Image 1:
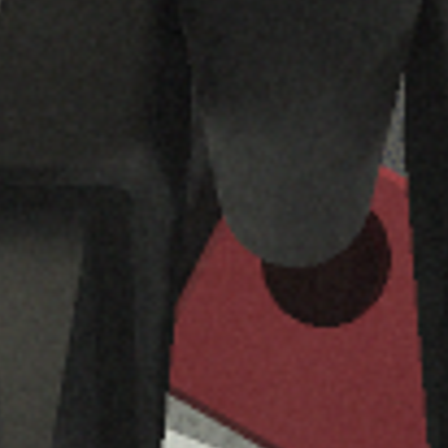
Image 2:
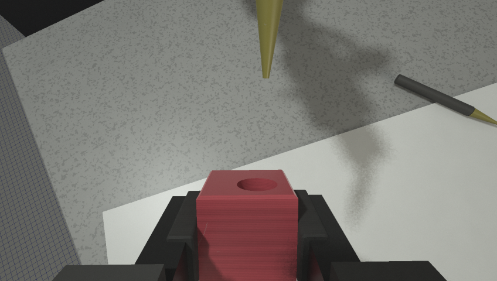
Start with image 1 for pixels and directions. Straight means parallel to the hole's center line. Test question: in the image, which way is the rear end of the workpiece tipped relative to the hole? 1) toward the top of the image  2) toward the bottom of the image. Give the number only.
1
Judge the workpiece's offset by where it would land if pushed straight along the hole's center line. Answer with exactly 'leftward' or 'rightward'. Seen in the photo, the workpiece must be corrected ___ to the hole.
rightward
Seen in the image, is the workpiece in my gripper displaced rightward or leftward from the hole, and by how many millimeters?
Leftward, 3 mm
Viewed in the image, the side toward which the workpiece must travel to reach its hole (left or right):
Right
